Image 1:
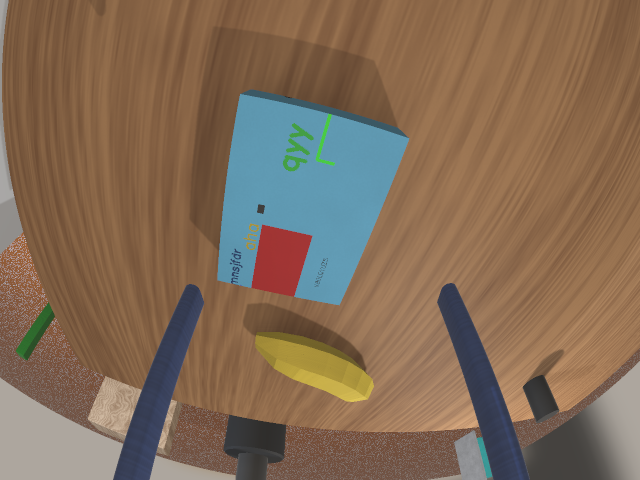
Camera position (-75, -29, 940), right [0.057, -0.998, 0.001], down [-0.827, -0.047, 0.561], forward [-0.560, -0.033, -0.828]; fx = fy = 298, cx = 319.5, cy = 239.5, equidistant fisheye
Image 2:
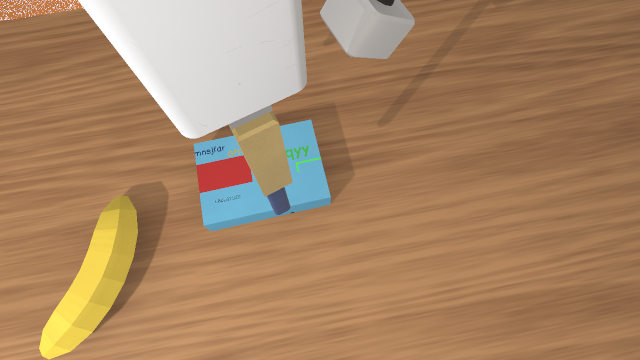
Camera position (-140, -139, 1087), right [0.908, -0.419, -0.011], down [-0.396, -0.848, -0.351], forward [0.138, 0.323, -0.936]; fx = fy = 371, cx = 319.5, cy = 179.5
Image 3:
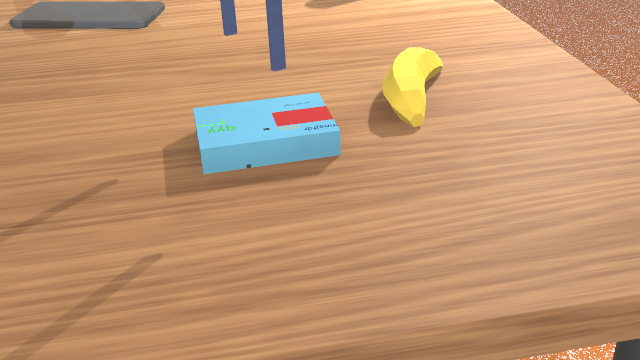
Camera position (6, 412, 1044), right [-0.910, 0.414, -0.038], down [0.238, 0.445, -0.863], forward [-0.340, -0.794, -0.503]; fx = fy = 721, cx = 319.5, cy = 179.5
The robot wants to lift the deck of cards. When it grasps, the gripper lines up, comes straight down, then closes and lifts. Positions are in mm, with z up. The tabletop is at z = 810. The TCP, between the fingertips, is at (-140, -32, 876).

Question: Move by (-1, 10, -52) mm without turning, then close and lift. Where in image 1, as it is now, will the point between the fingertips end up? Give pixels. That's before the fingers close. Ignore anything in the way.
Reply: (297, 214)

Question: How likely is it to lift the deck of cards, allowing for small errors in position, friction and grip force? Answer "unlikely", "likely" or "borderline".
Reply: likely

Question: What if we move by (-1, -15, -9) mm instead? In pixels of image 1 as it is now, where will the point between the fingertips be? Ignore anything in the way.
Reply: (364, 280)
